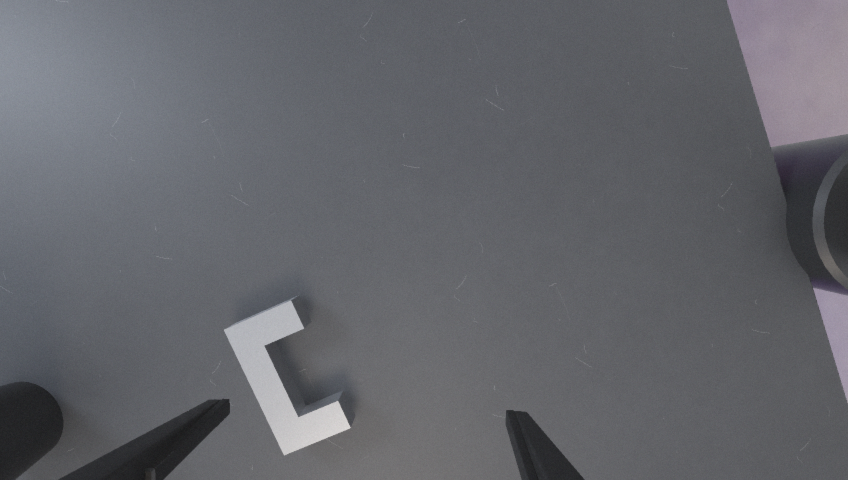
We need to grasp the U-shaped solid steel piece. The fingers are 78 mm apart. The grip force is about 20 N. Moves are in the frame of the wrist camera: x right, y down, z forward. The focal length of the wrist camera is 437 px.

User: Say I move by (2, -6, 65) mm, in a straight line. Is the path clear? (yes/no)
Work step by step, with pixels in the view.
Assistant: Path of the gripper's tip: (366, 411) to (392, 339)
Height above the table: 125 mm to 60 mm
Nothing is in the way.
Answer: yes
